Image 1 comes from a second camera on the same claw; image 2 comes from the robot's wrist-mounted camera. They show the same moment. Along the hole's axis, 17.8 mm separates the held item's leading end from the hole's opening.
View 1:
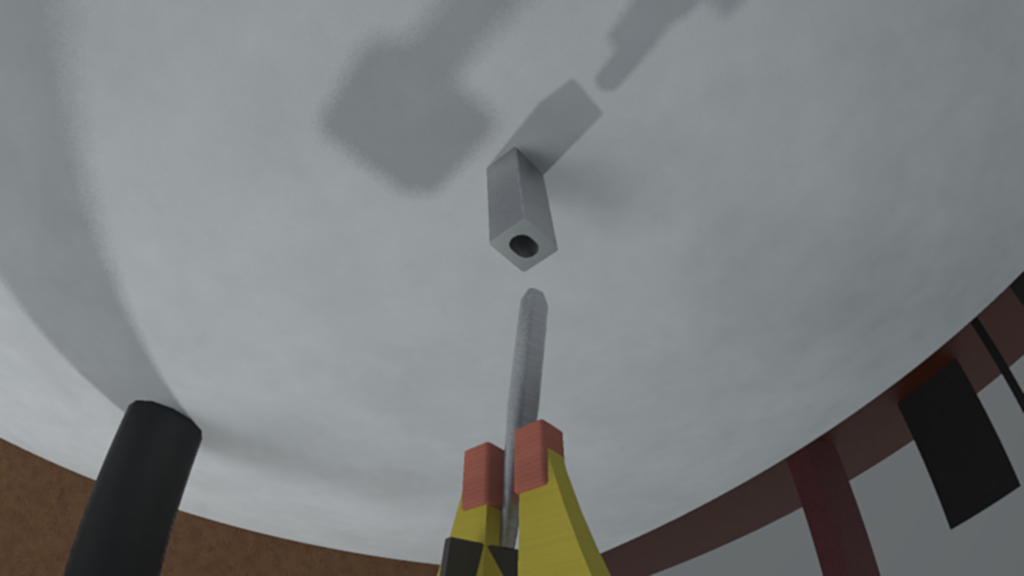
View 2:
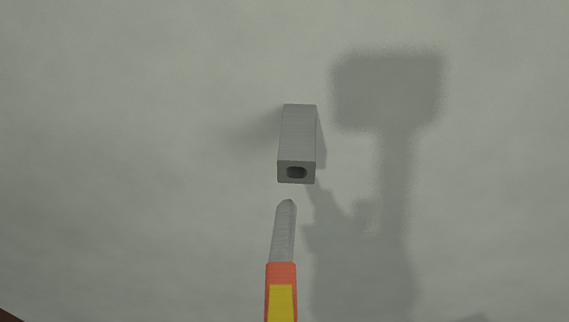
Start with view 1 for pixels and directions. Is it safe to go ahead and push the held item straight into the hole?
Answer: Not yet. Tilt the held item's tail end 11 deg right and 8 deg toward the camera, pivoting on its leading end. Turn it 15 deg clockwise, as seen from its tail end. Move the held item 1.6 mm left and 2.4 mm toward the camera. Then guide it straight in.
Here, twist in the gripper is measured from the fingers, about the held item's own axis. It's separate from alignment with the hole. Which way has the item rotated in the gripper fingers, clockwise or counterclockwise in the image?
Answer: Counterclockwise
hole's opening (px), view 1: (524, 246)
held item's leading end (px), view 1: (535, 292)
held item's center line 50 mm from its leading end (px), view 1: (516, 464)
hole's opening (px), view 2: (296, 172)
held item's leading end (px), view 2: (287, 202)
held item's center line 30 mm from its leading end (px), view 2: (281, 253)
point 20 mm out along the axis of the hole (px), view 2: (293, 207)
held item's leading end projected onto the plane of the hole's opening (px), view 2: (289, 172)
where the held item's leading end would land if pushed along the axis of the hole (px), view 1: (530, 251)
